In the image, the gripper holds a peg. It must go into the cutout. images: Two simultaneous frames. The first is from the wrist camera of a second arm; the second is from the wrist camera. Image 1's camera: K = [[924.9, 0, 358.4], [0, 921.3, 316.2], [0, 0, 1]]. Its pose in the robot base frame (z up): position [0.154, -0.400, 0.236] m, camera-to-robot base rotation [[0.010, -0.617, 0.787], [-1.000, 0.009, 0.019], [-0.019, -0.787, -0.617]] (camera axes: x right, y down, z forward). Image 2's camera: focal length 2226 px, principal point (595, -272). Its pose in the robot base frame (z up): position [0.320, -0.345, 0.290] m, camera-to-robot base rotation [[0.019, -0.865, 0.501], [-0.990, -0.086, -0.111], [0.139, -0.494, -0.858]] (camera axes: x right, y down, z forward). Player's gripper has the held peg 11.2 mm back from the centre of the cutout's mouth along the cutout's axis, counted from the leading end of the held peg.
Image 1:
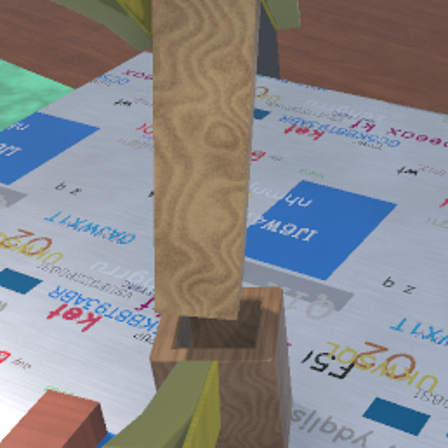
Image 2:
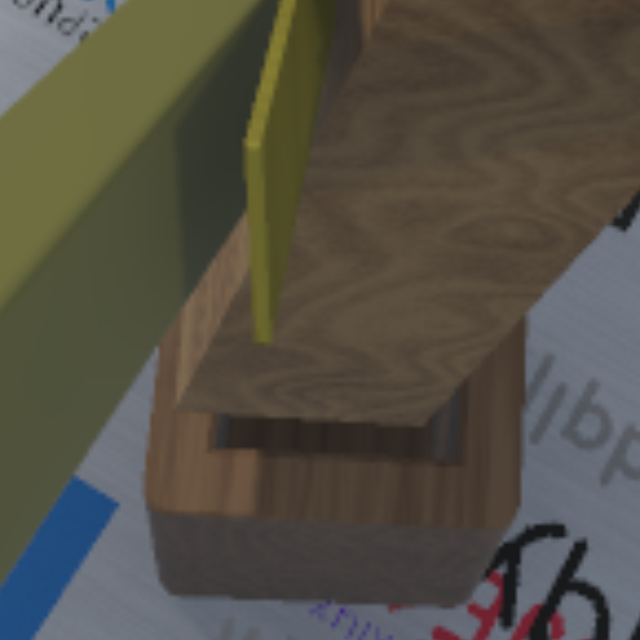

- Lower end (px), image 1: (200, 292)
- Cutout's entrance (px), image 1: (218, 321)
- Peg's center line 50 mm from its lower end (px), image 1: (205, 148)
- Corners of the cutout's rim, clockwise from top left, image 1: (186, 298), (261, 298), (253, 346), (173, 347)
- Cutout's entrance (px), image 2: (345, 330)
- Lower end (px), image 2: (307, 294)
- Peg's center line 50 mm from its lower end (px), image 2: (413, 120)
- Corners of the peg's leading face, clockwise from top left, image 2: (195, 166), (429, 186), (422, 426), (174, 411)
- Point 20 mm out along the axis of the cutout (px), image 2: (354, 276)
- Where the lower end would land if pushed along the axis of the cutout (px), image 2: (304, 324)
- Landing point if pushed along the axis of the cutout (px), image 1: (205, 321)

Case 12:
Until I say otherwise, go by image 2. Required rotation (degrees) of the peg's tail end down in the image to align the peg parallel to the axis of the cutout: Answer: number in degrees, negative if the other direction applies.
1

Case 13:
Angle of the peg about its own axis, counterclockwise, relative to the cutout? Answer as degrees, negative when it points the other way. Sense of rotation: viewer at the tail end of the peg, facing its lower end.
1

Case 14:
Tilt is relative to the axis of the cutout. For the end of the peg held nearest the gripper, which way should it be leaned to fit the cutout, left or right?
left

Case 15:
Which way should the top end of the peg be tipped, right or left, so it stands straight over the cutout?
It should be tipped left.

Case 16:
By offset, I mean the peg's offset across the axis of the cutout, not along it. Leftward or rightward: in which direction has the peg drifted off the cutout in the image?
Leftward
